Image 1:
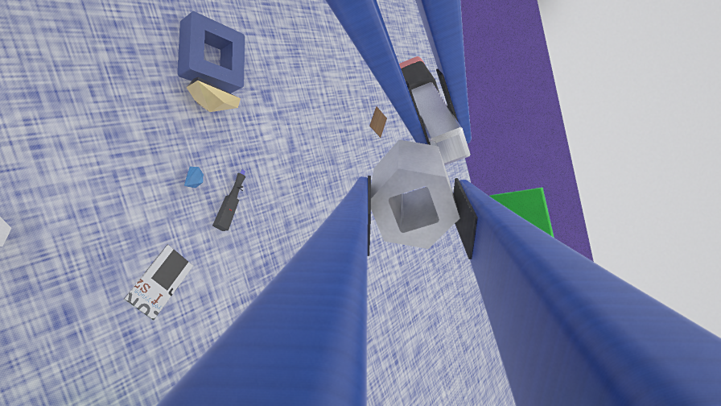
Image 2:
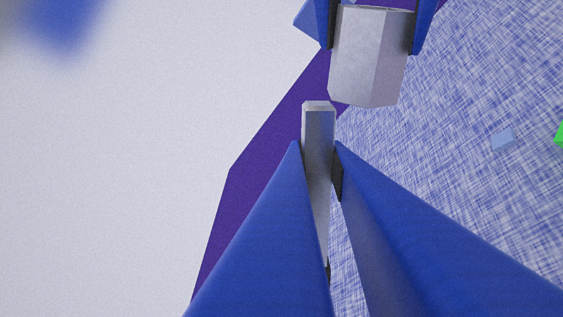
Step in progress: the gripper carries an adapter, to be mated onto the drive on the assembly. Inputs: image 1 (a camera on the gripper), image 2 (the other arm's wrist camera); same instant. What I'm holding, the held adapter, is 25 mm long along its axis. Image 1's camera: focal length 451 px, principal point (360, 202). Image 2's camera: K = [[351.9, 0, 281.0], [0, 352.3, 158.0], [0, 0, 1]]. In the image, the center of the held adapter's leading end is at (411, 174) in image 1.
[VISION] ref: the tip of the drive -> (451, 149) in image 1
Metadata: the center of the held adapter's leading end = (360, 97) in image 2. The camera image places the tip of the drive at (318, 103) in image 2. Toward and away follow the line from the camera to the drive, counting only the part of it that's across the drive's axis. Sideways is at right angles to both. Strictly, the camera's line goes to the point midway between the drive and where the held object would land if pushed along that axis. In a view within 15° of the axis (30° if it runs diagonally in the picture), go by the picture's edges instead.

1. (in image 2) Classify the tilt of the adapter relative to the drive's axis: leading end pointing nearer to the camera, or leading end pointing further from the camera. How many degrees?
5.7 degrees further
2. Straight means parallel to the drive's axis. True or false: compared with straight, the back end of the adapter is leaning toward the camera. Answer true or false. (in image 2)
true
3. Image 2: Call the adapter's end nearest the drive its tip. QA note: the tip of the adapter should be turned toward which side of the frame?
Right
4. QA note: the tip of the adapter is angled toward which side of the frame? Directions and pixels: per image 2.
Left
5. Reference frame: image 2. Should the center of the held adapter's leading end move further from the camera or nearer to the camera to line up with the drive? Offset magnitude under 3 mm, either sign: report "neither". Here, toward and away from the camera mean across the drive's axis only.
Nearer
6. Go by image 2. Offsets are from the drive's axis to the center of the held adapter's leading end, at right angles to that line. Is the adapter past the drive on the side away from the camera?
Yes
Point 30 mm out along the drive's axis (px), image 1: (476, 197)
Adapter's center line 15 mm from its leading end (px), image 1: (412, 194)
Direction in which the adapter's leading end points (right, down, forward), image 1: [0.08, -0.40, 0.91]
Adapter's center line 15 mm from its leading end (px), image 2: (369, 46)
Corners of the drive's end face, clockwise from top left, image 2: (304, 100), (330, 100), (334, 105), (306, 105)
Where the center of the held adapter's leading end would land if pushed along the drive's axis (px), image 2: (360, 101)
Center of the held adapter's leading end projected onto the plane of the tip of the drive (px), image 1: (411, 172)
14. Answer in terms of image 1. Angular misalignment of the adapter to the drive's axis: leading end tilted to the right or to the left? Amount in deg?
3.3 degrees right
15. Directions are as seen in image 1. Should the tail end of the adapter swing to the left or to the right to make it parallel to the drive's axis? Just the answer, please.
Right
